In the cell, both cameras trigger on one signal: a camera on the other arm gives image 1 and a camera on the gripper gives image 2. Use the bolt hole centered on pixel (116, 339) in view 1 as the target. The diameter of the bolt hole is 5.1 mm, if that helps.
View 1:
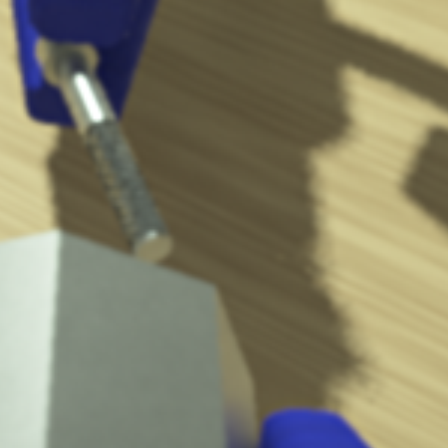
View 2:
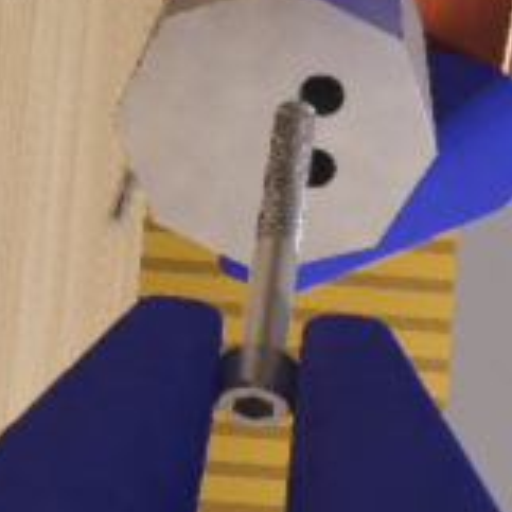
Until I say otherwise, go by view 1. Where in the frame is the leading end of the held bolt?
(154, 249)
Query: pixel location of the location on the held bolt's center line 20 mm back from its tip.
(92, 113)
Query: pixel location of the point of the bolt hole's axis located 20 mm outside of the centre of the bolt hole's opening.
(118, 172)
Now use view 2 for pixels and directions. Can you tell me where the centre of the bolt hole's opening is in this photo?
(321, 95)
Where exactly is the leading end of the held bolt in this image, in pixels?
(295, 114)
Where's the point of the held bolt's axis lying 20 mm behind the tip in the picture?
(271, 279)
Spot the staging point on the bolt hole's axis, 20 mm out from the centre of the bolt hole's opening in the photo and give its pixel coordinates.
(313, 188)
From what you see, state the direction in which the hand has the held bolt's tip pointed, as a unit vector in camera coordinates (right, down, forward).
[0.09, -0.69, 0.72]
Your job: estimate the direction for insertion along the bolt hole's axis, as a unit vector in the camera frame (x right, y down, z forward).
[0.04, -0.43, 0.90]
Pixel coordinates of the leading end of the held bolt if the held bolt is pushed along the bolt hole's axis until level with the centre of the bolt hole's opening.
(302, 62)
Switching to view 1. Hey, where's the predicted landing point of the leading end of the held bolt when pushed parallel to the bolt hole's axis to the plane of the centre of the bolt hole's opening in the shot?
(155, 359)
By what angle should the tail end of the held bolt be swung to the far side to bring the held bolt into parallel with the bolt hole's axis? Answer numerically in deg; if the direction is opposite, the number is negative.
+1
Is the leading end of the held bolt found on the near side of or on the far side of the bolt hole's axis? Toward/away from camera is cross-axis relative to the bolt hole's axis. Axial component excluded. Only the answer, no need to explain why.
far side
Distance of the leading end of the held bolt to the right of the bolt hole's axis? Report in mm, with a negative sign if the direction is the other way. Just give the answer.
+3.3
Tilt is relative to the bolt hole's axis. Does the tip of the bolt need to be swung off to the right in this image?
No.
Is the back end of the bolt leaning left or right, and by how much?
Left, 18°
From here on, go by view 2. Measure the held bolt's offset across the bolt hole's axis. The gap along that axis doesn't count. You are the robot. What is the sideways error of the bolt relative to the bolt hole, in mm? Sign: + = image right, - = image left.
-2.4 mm
